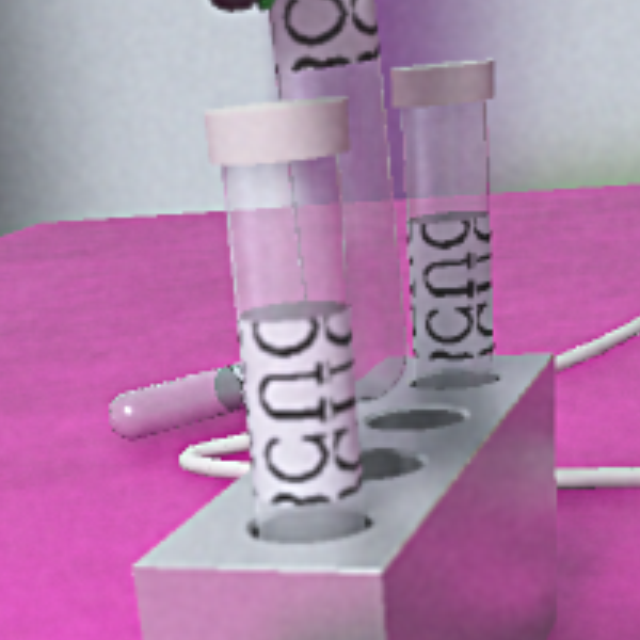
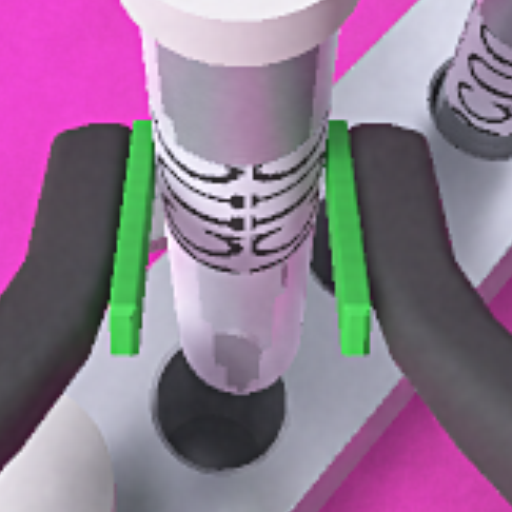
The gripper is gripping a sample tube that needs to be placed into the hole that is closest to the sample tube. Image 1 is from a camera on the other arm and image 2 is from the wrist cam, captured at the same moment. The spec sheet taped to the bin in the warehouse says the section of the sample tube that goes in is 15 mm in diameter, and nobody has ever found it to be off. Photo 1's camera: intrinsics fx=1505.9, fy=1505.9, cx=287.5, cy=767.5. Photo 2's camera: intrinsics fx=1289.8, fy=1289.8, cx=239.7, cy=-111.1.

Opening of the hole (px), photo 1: (368, 464)
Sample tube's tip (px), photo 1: (364, 399)
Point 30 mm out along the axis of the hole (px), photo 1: (355, 267)
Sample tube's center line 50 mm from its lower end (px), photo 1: (326, 53)
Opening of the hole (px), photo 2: (221, 398)
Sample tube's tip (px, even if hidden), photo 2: (240, 345)
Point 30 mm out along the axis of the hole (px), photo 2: (231, 327)
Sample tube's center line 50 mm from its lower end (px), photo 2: (240, 190)
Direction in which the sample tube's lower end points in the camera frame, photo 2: [0.00, 0.58, 0.81]
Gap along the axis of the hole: 9.2 mm
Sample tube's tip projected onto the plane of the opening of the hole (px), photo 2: (236, 366)
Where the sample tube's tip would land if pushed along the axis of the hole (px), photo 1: (368, 456)

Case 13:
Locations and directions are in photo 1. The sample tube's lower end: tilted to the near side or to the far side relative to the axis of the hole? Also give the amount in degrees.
Far side, 1.3 deg

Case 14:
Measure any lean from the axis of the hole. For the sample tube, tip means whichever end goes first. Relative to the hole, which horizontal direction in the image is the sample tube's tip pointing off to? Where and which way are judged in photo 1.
Right

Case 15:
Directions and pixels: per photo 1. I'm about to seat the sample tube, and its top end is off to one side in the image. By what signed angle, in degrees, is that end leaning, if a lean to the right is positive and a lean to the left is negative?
-2.5°

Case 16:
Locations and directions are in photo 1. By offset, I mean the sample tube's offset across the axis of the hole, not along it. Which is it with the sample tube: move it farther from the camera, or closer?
Move it closer to the camera, 4.6 mm.

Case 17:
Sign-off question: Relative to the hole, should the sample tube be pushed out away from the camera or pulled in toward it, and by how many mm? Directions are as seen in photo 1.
In toward the camera, 4.6 mm

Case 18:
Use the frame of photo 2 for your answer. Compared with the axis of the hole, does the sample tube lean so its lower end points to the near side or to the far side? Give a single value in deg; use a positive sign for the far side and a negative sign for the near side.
+0.5
